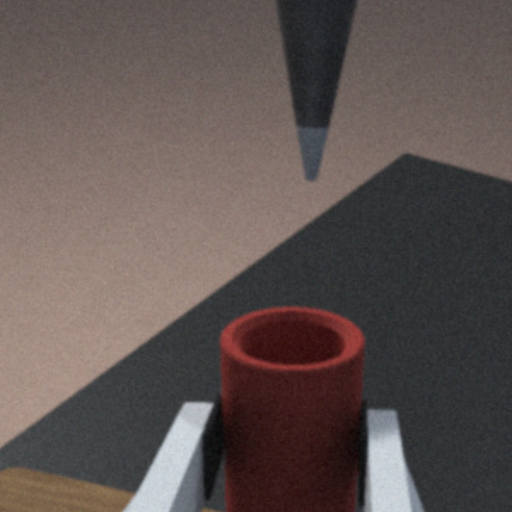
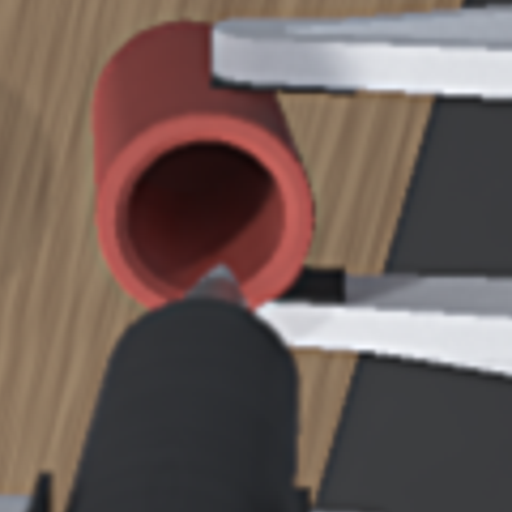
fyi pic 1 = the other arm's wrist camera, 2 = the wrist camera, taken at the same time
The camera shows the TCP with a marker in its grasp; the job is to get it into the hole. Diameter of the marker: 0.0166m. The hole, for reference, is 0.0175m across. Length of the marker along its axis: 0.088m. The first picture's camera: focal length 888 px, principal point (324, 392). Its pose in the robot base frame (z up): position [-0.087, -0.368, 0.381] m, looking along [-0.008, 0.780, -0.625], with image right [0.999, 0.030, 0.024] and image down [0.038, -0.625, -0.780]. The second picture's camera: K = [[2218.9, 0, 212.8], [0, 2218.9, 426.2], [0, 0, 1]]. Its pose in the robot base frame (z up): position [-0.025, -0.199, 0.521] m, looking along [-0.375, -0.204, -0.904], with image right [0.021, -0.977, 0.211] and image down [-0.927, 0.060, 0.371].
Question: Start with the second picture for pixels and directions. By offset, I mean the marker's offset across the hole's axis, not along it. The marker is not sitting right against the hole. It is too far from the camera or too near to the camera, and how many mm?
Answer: Too near to the camera, by 2.4 mm.
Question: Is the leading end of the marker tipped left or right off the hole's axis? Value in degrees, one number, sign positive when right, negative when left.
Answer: 7
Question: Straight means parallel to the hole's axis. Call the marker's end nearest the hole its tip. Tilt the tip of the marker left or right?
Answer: Left
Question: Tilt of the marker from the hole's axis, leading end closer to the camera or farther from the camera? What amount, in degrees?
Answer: Farther, 2°
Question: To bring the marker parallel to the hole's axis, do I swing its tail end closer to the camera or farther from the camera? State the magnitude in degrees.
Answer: Farther, 2°
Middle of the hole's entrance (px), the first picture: (292, 336)
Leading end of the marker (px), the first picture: (311, 179)
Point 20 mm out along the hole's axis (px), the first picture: (294, 219)
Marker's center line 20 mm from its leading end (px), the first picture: (314, 35)
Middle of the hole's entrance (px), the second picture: (206, 220)
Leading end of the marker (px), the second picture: (221, 275)
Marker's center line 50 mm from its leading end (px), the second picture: (187, 479)
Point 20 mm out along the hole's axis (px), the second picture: (218, 279)
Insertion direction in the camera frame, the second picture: [-0.06, -0.38, 0.92]
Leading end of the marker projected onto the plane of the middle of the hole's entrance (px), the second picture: (205, 199)
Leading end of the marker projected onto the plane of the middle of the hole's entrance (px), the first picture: (307, 336)
